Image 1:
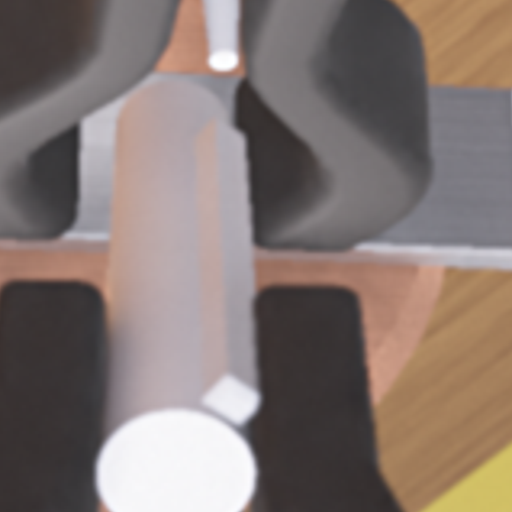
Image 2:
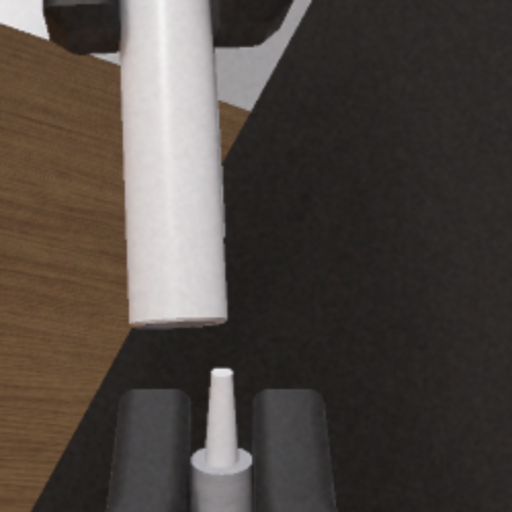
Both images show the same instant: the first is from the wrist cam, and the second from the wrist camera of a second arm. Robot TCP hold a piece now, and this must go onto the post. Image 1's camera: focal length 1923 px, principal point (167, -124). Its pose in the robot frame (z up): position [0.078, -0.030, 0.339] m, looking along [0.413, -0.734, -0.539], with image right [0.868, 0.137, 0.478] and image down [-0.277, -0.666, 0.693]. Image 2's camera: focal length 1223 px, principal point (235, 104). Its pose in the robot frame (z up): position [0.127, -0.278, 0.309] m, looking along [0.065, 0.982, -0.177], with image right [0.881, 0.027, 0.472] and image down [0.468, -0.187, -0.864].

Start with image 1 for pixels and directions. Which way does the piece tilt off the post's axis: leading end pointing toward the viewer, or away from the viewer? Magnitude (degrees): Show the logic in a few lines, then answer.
If it were straight, the piece would be seen about 55° from end-on
It's seen about 30° from end-on
Its rear end leans 55 - 30 = 25° toward the viewer, so its leading end points away from the viewer
Answer: Away, 25°
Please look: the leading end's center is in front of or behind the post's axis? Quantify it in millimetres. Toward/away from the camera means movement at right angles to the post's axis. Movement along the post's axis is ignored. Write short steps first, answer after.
Image 1: leading end at (172, 129), post at (223, 60)
Image 2: leading end at (178, 324), post at (221, 372)
Let g be the gap along the axis, d the offset away from image 1's camera, and s the offset to the right in image 1
s ≈ -4.5 mm
In image 1 it looks 5.5 mm out along the axis: 0.8 g + 0.6 d + 0.01 s = 5.5
In image 2 it looks 4.6 mm out along the axis: 0.92 g - 0.39 d + 0.05 s = 4.6
Solving: g = 5.9 mm, d = 1.4 mm
Answer: Behind, 1.4 mm
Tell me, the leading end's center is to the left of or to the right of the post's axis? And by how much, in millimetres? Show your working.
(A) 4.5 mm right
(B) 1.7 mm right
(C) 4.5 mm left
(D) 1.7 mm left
Leading end at (172, 129), post at (223, 60)
Gap along the axis ≈ 5.9 mm
Pushed straight on, it lands at (171, 72)
Its miss has a component of 52.3 px to the left
Scale that way ≈ 11.62 px/mm
Offset = 52.3 / 11.62 = 4.5 mm
Answer: C
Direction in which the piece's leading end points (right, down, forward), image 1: [0.00, -0.39, 0.92]
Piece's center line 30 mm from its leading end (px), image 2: (165, 34)
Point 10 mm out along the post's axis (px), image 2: (222, 278)
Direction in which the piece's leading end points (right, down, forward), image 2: [0.06, 0.97, -0.24]
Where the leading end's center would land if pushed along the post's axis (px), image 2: (179, 380)
